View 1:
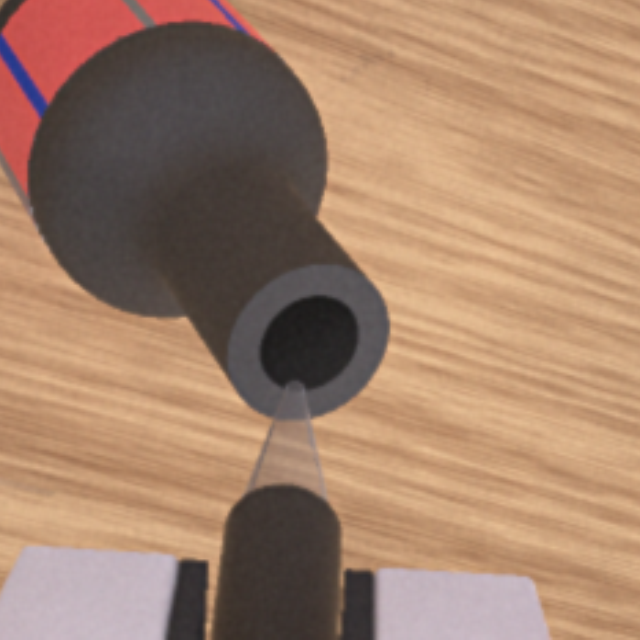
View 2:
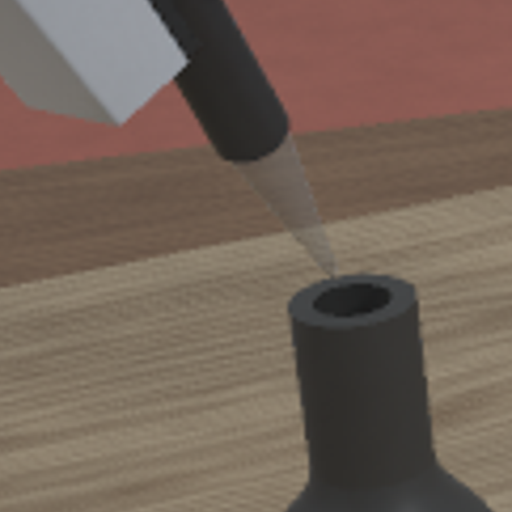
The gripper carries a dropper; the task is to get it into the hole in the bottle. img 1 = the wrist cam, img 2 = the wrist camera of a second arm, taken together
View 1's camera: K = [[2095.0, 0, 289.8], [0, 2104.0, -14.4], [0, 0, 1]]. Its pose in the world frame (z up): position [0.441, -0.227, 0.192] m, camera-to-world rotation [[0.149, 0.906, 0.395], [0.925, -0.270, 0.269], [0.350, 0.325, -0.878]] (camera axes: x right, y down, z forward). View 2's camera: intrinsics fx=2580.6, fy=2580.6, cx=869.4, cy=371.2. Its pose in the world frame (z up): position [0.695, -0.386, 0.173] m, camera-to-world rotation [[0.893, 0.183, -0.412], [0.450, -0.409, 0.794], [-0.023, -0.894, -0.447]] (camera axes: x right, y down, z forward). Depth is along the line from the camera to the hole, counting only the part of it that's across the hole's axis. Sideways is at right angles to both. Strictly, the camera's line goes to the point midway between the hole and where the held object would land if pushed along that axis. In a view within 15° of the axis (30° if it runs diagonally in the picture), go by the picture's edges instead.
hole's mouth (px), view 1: (309, 343)
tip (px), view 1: (295, 388)
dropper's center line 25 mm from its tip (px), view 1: (278, 586)
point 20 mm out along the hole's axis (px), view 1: (412, 480)
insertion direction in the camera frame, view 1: [-0.35, -0.33, 0.88]
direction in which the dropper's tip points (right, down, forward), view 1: [0.04, -0.33, 0.94]
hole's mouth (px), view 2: (352, 300)
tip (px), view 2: (332, 272)
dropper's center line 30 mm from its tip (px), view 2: (205, 53)
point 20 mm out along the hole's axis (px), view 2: (330, 124)
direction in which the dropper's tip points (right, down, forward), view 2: [0.27, 0.68, 0.68]
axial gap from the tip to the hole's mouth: 4.6 mm
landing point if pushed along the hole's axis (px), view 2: (337, 311)
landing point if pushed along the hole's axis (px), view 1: (274, 359)
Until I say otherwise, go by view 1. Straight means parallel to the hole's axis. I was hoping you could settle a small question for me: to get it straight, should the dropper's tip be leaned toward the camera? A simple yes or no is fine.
Yes
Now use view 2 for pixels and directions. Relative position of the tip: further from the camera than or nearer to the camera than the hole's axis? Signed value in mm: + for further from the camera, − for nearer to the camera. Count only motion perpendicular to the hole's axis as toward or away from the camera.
-2.5
